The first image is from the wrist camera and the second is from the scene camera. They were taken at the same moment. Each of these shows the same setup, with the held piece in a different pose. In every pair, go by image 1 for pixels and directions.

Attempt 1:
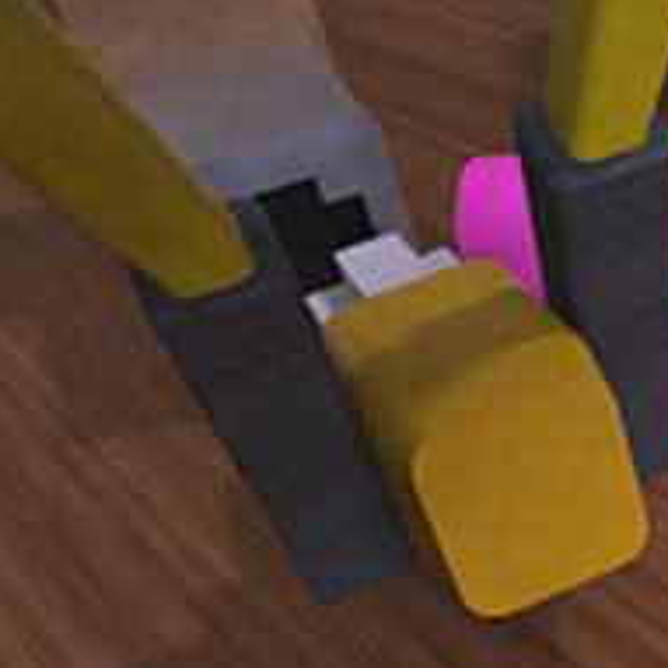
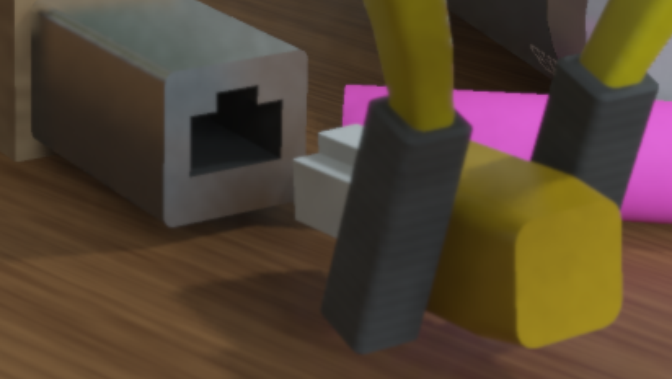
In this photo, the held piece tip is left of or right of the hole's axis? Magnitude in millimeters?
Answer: 3.4 mm right

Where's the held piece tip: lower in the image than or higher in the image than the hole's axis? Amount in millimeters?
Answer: 0.0 mm

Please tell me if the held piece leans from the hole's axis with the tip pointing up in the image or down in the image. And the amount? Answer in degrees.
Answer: 4° down

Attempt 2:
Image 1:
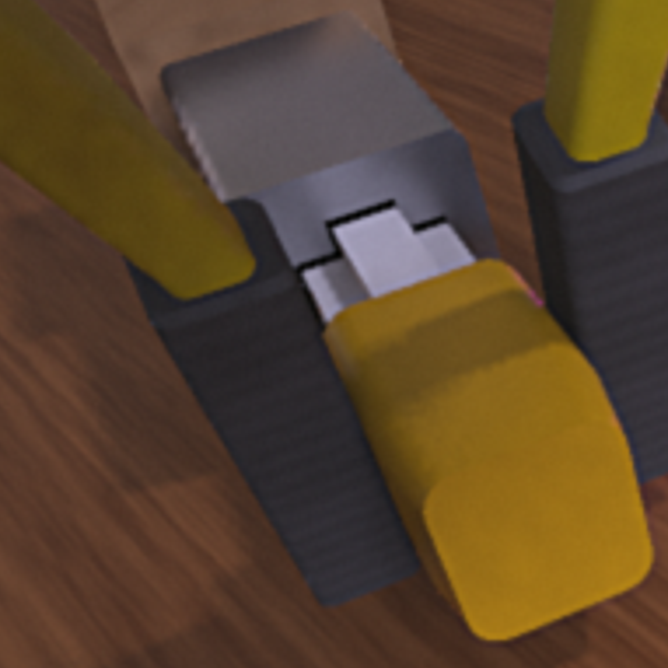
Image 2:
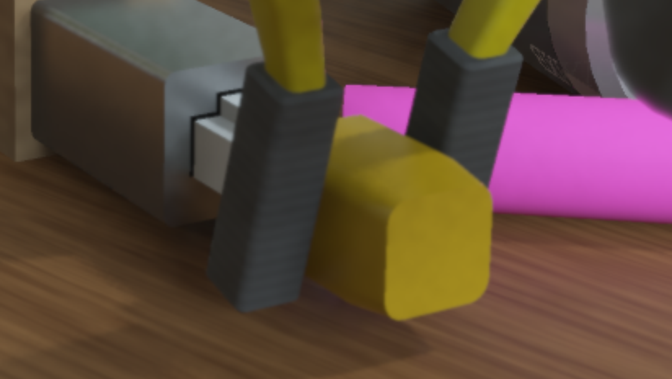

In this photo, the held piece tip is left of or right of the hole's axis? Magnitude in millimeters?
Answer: 0.2 mm right

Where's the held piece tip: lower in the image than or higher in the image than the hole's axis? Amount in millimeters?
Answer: 0.2 mm lower

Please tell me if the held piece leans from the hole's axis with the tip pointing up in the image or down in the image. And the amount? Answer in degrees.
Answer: 0°

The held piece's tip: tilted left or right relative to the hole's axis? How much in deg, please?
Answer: 0°

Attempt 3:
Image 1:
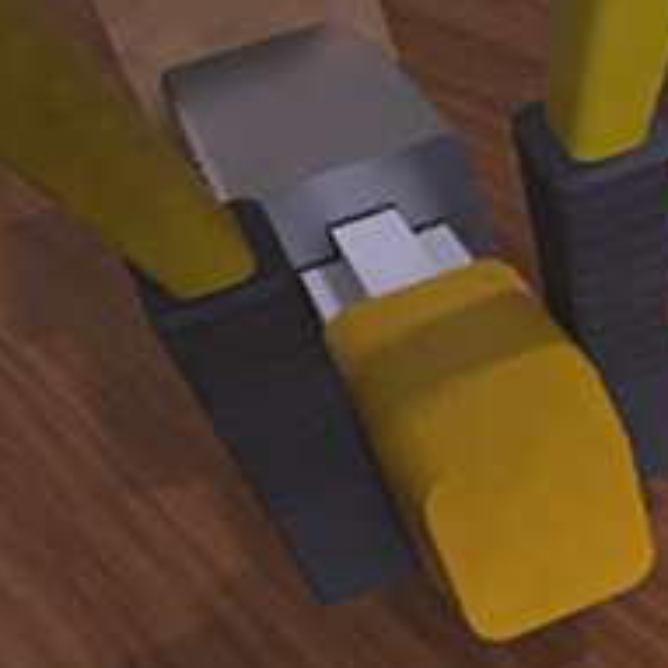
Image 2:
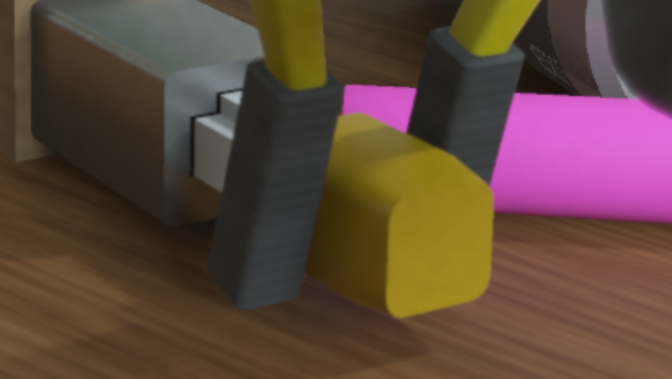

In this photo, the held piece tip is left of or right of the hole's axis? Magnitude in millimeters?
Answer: 0.0 mm

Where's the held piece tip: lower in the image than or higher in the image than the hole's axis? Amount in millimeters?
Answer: 0.1 mm higher

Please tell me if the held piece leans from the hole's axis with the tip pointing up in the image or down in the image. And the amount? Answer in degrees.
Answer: 0°

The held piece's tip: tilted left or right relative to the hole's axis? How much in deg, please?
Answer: 0°
